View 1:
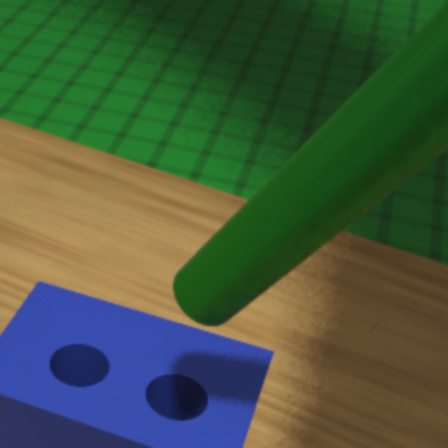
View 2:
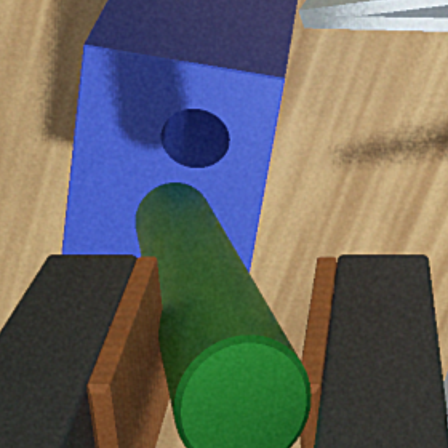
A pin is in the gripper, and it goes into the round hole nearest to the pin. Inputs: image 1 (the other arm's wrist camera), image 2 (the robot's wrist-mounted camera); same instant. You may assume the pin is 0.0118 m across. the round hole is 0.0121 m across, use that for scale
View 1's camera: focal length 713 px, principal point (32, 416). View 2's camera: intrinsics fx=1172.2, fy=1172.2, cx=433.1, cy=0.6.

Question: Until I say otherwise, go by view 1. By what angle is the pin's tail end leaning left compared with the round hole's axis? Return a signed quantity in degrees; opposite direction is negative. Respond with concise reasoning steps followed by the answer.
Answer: Leading end at (202, 296)
30 mm back along its center line: (327, 185)
If it were straight, that would be at (245, 123)
The difference has a component of 93.3 px right
At about 7.82 px/mm, that's 93.3 / 7.82 = 11.9 mm
Its tail end leans asin(11.9 / 30) = 23° that way, so its leading end points left
=> -23
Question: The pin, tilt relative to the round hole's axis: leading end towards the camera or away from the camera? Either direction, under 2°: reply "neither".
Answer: away
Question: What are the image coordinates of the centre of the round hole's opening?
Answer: (176, 396)
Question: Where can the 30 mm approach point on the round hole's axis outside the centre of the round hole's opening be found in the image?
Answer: (208, 273)
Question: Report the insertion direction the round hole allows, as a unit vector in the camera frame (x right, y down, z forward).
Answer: [-0.01, 0.65, 0.76]
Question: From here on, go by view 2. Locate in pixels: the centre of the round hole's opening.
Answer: (195, 138)
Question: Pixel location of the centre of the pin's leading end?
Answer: (173, 219)
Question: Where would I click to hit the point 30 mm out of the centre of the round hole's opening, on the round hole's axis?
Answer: (167, 236)
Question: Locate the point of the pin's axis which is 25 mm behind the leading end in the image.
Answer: (185, 251)
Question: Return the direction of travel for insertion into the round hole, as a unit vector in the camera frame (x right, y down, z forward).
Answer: [-0.04, -0.39, 0.92]
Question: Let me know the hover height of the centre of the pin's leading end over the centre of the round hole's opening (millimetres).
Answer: 25.2
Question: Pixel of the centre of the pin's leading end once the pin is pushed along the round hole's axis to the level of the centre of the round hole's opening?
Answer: (196, 138)
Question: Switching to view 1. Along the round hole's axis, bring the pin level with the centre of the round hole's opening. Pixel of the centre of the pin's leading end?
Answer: (176, 397)
